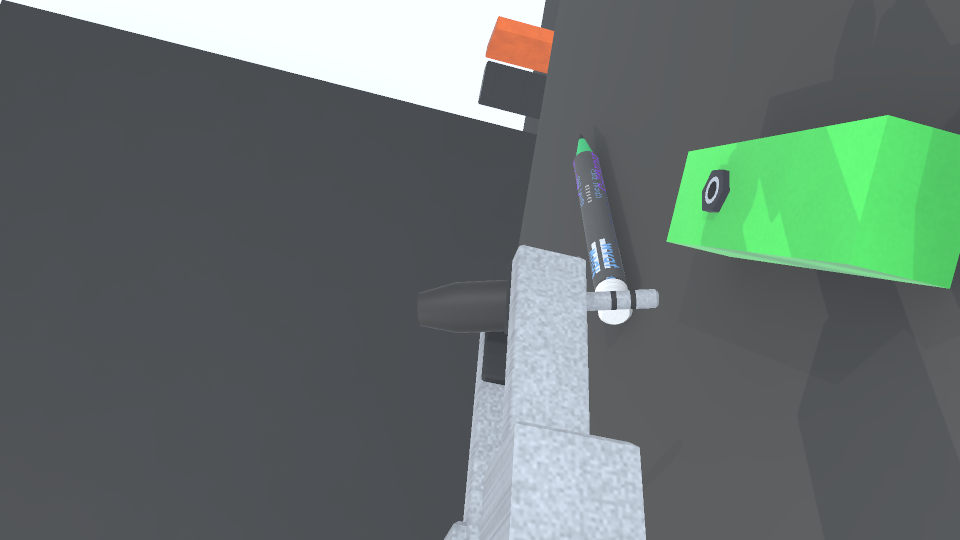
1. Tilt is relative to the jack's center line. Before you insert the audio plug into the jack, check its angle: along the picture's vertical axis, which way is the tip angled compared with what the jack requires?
Up
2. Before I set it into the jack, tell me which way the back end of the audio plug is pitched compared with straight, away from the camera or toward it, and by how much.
Away from the camera by 10°
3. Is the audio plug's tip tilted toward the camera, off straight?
Yes.
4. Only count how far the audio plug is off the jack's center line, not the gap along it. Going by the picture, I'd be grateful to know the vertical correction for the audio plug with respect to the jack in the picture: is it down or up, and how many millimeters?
Up, 22.4 mm
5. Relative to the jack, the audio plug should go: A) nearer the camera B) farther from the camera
B
